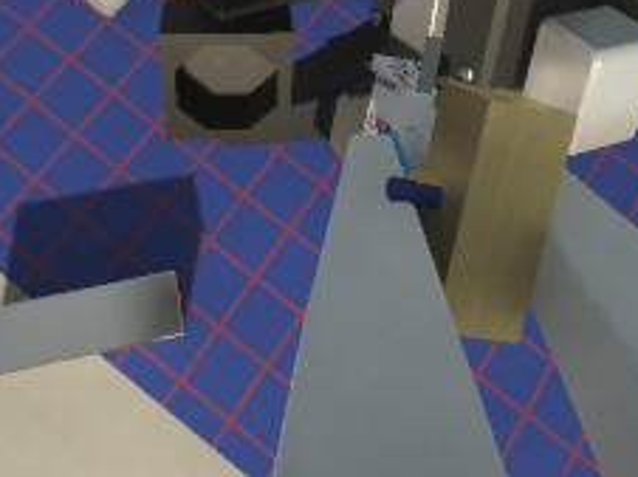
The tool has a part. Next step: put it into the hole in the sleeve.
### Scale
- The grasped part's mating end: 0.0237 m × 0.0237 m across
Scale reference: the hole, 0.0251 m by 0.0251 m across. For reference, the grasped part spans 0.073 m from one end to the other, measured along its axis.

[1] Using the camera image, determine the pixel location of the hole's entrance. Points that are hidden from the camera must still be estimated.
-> [227, 89]
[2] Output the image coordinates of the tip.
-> [364, 111]
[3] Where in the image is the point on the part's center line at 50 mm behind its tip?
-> [441, 174]
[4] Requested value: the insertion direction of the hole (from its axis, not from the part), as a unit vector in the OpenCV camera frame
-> [-0.03, -0.54, 0.84]
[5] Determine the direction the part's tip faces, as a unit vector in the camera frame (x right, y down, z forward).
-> [-0.11, -0.16, 0.98]
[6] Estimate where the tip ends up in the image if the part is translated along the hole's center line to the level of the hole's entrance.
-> [359, 93]
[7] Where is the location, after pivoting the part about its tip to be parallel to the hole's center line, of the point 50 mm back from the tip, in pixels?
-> [407, 277]
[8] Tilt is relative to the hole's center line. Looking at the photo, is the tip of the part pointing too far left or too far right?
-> It's pointing too far left.
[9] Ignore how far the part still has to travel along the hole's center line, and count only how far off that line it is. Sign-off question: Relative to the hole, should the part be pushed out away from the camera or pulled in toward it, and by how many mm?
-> In toward the camera, 5.8 mm
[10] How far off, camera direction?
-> 5.8 mm too far from the camera.
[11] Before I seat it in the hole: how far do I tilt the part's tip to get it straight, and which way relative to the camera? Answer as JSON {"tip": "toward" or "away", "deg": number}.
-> {"tip": "toward", "deg": 23}
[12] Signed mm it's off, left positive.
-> -32.4 mm
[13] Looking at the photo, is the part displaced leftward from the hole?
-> No
